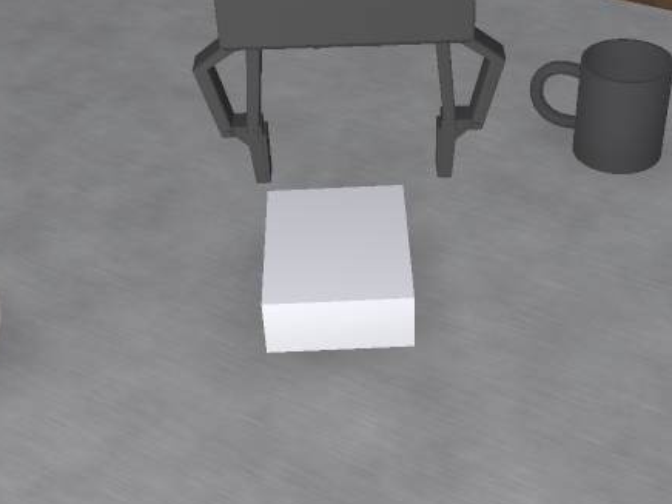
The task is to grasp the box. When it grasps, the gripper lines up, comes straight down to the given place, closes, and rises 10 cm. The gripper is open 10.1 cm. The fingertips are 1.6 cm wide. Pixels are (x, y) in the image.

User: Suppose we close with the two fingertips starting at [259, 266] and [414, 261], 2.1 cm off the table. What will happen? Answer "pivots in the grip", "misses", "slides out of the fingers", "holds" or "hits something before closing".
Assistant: holds
